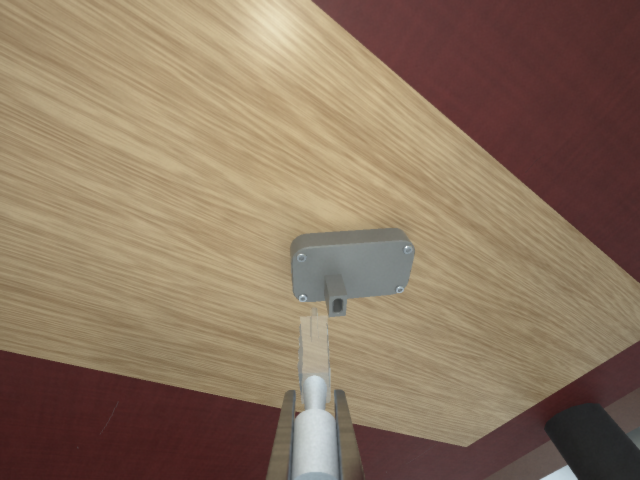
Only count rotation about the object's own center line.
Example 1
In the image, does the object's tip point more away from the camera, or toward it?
Away

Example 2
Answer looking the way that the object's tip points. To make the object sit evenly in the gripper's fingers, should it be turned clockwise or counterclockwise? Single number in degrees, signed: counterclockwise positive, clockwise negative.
-2

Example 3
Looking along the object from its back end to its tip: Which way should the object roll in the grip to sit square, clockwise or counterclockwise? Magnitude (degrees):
Clockwise, 2°
